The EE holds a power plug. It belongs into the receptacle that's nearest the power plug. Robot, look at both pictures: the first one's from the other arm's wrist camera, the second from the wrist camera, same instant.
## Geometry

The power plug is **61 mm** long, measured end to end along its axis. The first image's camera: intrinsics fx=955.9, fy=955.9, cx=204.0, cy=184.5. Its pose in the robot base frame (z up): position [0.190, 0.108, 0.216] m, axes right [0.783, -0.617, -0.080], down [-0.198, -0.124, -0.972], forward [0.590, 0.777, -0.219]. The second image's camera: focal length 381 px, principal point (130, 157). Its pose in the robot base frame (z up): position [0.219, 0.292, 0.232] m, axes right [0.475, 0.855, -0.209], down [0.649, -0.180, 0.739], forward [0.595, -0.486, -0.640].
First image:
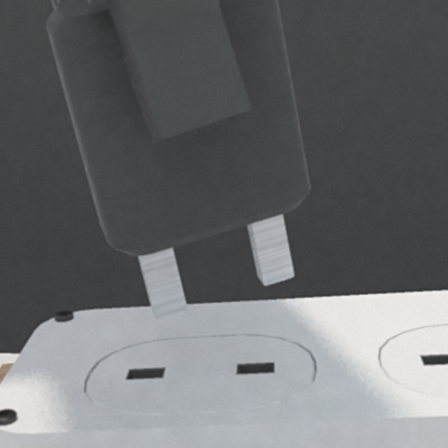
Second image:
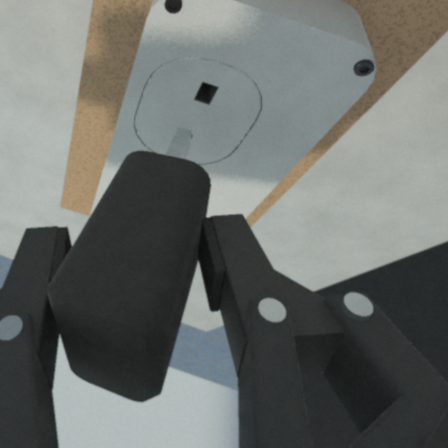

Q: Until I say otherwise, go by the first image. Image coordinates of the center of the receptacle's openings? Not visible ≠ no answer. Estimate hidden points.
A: (200, 370)
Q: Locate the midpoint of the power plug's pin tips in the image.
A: (223, 294)
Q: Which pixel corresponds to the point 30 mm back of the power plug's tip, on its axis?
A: (192, 154)
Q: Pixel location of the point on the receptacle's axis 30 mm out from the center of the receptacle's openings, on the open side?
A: (187, 225)
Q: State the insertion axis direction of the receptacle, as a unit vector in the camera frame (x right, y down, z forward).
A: [0.08, 0.97, 0.22]
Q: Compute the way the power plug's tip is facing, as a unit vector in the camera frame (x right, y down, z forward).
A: [0.20, 0.90, 0.38]
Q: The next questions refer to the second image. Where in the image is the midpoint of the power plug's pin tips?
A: (182, 164)
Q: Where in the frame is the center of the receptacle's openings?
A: (193, 118)
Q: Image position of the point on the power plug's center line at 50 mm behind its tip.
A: (124, 306)
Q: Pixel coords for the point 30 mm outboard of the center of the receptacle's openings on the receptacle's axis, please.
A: (182, 191)
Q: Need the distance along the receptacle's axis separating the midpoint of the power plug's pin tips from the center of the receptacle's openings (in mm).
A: 15.6 mm
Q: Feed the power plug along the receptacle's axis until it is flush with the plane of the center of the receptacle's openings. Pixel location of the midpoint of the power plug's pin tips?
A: (188, 130)
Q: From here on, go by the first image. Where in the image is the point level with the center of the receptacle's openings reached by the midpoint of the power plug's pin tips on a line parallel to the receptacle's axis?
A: (229, 369)
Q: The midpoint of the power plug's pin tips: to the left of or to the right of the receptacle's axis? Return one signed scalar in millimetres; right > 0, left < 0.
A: 5.8
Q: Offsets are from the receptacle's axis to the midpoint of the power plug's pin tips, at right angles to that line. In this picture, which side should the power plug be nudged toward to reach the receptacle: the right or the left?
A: It should be nudged toward the left.
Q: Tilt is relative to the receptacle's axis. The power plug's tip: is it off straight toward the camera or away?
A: Away, by 10°.
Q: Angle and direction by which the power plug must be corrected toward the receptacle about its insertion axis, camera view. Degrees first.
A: 17° clockwise
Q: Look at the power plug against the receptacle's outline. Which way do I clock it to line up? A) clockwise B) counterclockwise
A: A
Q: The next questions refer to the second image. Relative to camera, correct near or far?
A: Near
